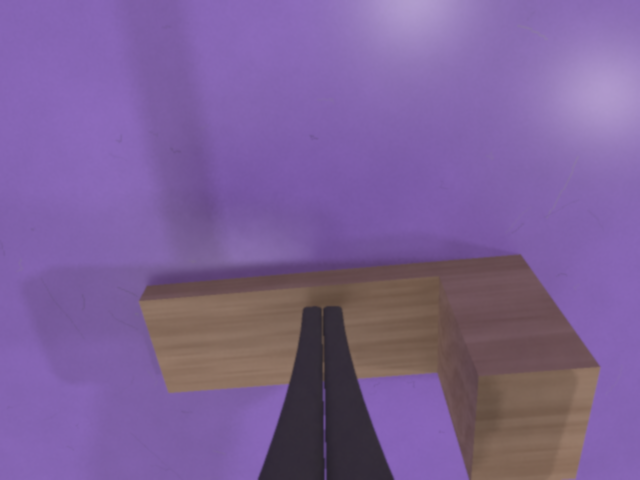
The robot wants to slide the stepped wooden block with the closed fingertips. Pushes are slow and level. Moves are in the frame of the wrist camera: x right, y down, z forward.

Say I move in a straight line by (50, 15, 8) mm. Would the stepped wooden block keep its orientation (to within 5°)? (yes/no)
yes
